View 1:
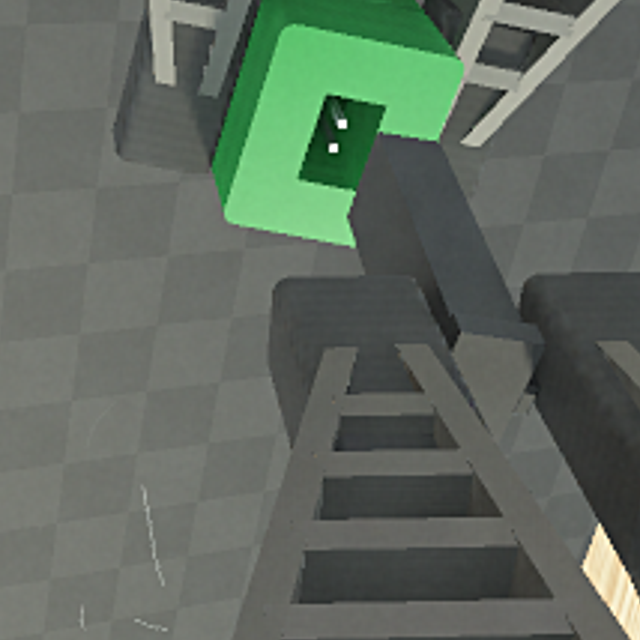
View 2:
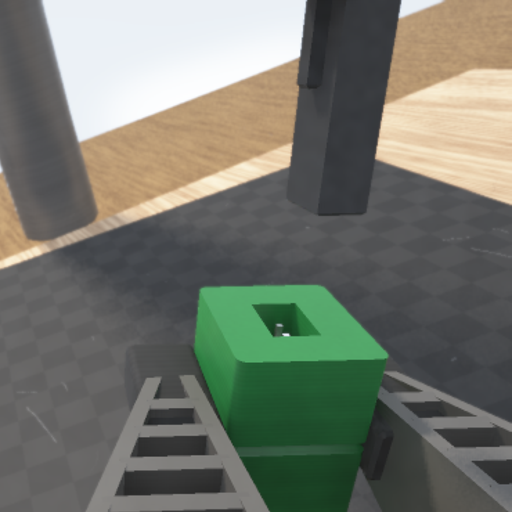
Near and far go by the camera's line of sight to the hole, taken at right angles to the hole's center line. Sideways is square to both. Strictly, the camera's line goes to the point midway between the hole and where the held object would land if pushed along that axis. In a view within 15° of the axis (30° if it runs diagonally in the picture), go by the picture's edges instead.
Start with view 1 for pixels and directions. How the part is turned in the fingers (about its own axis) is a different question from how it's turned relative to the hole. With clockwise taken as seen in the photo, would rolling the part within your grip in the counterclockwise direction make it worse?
No

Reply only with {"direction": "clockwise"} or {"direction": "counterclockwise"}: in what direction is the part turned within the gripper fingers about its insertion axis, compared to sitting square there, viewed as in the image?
{"direction": "clockwise"}

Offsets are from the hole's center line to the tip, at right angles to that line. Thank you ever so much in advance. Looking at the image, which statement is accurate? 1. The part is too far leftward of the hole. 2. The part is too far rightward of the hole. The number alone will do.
2

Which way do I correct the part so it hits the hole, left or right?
left

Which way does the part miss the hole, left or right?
right

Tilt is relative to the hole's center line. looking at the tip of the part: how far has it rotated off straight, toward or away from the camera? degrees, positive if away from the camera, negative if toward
-4°

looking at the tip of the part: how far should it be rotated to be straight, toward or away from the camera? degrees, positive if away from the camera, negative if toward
+4°

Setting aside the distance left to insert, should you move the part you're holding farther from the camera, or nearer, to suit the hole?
Farther

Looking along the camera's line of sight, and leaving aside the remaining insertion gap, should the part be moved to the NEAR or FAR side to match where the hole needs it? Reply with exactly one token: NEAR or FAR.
FAR

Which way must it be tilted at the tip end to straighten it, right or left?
left
